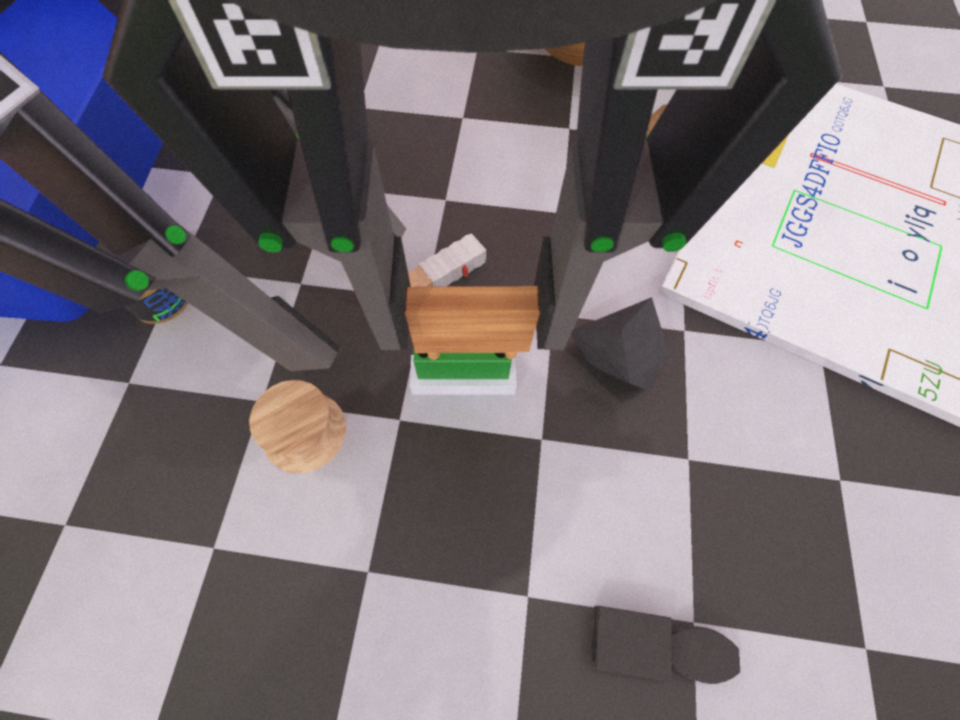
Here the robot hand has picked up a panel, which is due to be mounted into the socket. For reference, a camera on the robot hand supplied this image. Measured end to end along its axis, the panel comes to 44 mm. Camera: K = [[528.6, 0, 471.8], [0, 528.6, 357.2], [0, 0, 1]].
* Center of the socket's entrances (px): (462, 351)
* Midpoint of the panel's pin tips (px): (472, 354)
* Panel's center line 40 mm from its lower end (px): (472, 305)
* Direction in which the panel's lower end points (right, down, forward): [0.00, 0.37, 0.93]
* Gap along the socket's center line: 0.2 mm
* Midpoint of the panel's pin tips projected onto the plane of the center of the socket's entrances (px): (472, 354)
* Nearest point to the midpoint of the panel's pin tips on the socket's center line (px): (462, 351)
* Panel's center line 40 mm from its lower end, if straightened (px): (472, 298)

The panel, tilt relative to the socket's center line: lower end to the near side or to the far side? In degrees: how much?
Far side, 3°

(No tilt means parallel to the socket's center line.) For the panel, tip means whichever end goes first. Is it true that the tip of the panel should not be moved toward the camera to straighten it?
No

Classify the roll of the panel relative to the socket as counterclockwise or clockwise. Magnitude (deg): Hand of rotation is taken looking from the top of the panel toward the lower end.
0°

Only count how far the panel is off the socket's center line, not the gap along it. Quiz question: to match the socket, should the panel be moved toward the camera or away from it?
Away from it
